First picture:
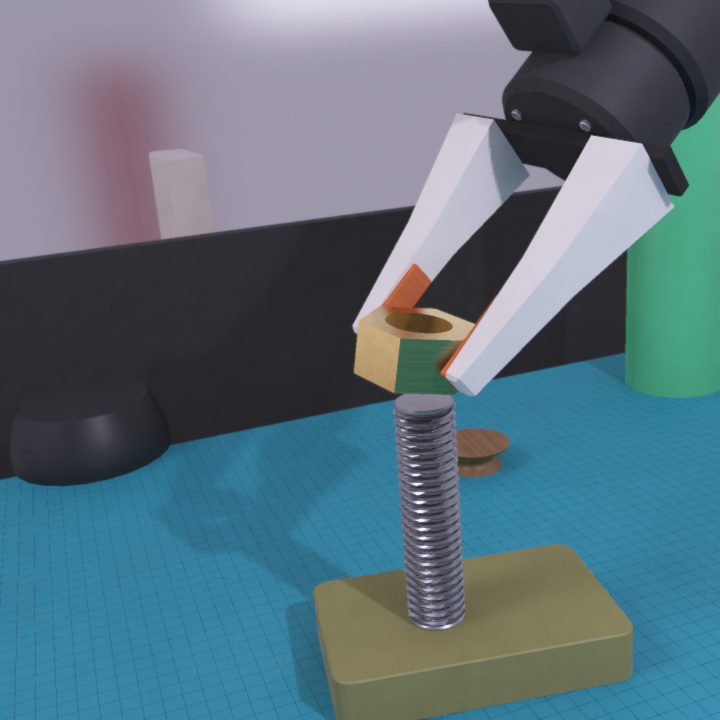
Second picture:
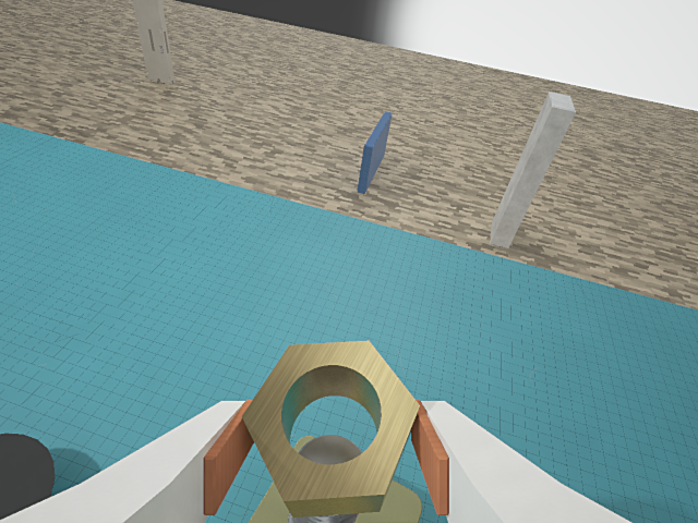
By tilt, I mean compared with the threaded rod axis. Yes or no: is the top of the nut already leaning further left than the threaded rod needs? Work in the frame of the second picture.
yes
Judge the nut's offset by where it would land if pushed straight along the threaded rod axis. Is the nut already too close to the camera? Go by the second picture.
No
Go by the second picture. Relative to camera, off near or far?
Far
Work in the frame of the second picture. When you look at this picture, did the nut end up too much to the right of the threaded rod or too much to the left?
left
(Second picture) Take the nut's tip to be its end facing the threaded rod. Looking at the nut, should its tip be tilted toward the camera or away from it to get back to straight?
toward
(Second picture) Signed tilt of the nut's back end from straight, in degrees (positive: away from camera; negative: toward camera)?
-8°
